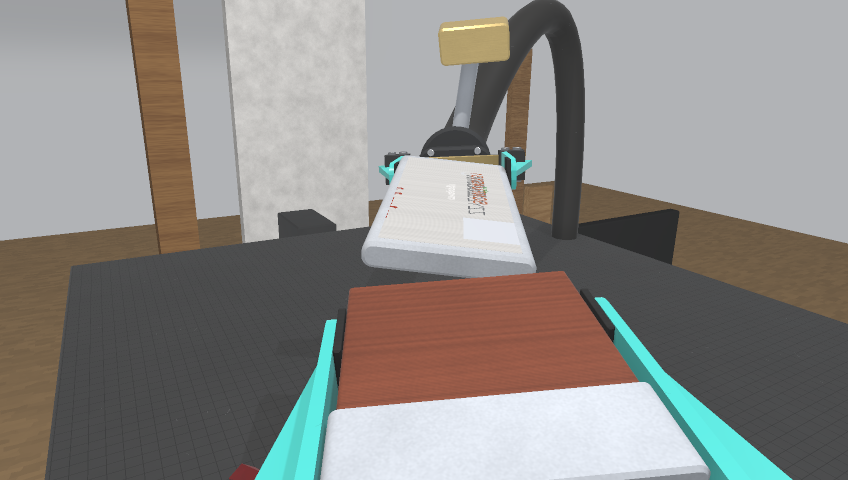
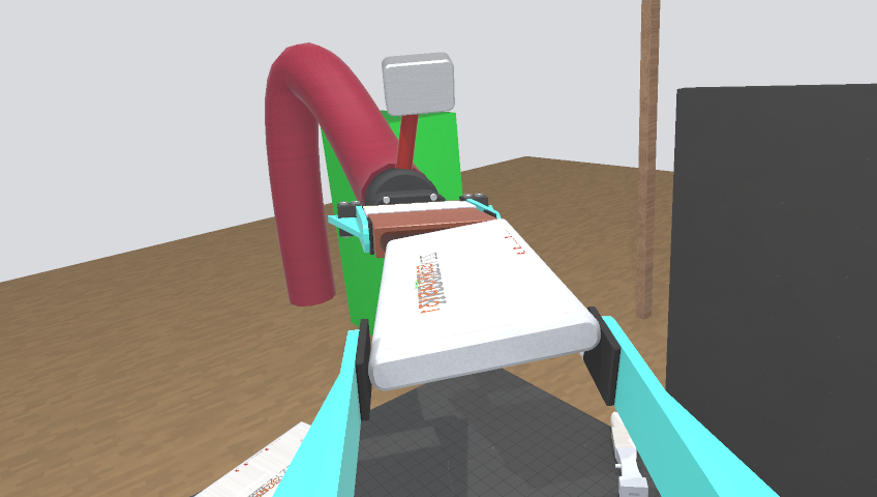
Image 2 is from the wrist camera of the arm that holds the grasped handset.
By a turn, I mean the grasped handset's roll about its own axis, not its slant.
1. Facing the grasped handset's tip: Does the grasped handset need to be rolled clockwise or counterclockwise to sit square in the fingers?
Counterclockwise
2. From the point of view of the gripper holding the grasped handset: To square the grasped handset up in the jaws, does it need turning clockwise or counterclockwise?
Clockwise
